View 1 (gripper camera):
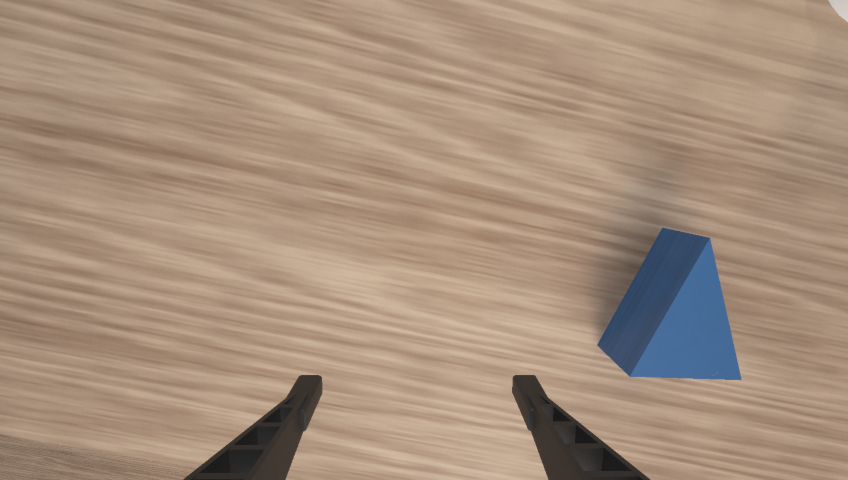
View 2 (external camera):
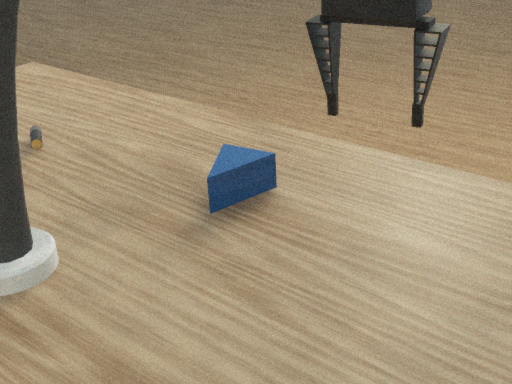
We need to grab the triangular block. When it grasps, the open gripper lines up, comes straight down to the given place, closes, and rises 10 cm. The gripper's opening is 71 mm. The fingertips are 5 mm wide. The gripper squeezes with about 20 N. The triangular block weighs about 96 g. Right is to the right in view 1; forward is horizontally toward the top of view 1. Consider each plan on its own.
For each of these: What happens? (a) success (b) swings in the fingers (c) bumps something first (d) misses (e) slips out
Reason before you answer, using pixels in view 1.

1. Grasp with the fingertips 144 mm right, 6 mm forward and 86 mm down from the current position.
Open fingertips: [598, 295] and [715, 295]
Their height above the table: 21 mm
Way in: clear.
The fingers overlap it by 19 mm from their tips.
Width at the pads: 30 mm
Once gripped, the pads press on it about 20° from head-on.
Weight: about 96 g
Center of mass: [670, 320], 16 mm horizontally from the middle of where it's gripped
The pads can hold that.
Answer: a

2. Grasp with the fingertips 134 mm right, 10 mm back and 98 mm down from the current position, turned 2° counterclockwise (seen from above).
Open fingertips: [571, 313] and [681, 311]
Their height above the table: 9 mm
Way in: a finger hits the triangular block at [719, 336].
Answer: c

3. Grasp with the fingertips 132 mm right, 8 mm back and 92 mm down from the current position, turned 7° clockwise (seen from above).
Open fingertips: [574, 307] and [685, 320]
Their height above the table: 16 mm
Way in: a finger hits the triangular block at [715, 342].
Answer: c

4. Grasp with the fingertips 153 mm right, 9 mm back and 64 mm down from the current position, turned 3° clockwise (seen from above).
Open fingertips: [632, 330] and [759, 337]
Their height above the table: 44 mm
Way in: clear.
Between the pads: nothing. They close 3 mm short of it.
Answer: d

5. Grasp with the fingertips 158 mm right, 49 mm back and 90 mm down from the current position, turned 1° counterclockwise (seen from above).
Open fingertips: [610, 377] and [721, 375]
Their height above the table: 18 mm
Way in: clear.
Between the pads: nothing. They close 8 mm to the side of it.
Answer: d

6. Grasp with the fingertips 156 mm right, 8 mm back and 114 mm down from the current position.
Open fingertips: [595, 301] and [698, 301]
Their height above the table: -7 mm
Way in: a finger hits the table at [599, 299].
Answer: c
